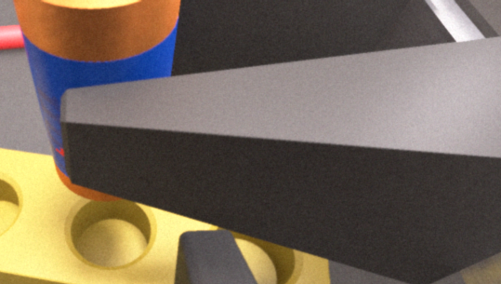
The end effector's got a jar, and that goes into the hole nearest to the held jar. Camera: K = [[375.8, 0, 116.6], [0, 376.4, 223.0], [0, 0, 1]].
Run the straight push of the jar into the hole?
Yes. It's lined up and straight, so guide it straight in.
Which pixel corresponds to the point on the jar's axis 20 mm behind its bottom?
(103, 105)
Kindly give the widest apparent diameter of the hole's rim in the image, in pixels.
81
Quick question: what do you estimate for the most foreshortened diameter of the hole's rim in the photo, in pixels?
71
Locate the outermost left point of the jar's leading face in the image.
(63, 164)
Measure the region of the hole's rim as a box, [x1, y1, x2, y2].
[70, 192, 151, 264]
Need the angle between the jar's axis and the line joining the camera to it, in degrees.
39
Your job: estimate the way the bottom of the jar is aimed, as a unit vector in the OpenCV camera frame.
[0.01, 0.49, 0.87]
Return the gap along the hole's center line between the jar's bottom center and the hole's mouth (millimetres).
36
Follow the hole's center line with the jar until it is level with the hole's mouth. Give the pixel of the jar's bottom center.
(110, 226)
